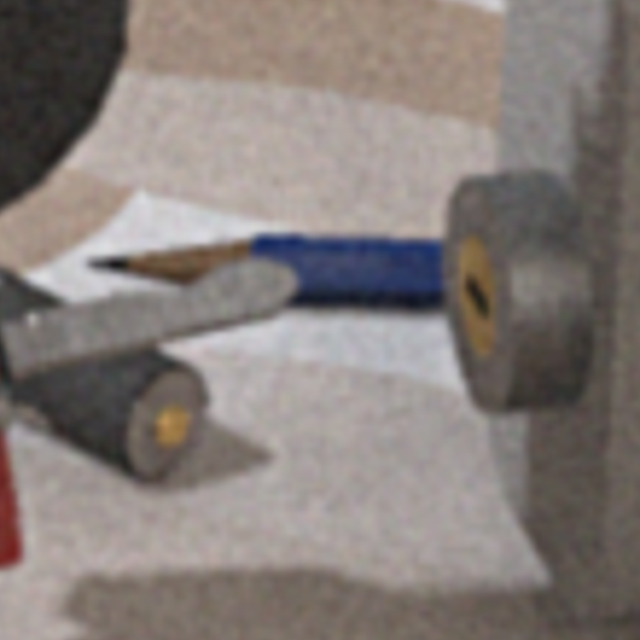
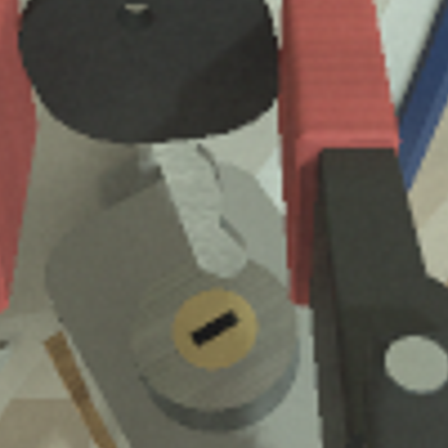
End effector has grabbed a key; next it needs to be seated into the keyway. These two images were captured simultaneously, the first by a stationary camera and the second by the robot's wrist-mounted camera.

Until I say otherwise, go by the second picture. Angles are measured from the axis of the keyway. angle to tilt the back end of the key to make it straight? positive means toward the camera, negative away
+3.5°
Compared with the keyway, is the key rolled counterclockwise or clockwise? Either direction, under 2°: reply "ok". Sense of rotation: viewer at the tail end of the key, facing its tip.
clockwise
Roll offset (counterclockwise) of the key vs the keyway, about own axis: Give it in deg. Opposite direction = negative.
-30.0
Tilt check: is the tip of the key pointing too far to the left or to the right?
right
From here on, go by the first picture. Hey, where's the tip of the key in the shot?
(293,280)
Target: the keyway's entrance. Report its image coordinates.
(477,295)
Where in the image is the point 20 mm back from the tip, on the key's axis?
(115,321)
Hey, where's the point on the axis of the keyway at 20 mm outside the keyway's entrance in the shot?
(299,314)
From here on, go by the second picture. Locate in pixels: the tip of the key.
(228,270)
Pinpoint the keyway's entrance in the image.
(214,328)
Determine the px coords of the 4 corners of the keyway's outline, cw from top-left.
(188,334), (232,309), (240,322), (197,348)
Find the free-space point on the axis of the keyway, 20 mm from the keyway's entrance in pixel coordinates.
(203,265)
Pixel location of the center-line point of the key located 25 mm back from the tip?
(192,167)
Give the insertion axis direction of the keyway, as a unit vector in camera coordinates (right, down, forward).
[0.04, 0.62, 0.78]
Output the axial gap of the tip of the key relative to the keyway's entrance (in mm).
20
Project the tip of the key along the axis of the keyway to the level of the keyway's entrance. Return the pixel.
(238,333)
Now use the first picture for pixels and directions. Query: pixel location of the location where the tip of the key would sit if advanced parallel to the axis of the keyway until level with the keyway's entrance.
(471,263)
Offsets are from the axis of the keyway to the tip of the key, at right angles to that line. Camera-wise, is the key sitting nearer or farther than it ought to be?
farther
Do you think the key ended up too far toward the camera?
No
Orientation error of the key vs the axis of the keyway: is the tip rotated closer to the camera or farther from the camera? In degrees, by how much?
1.1° farther
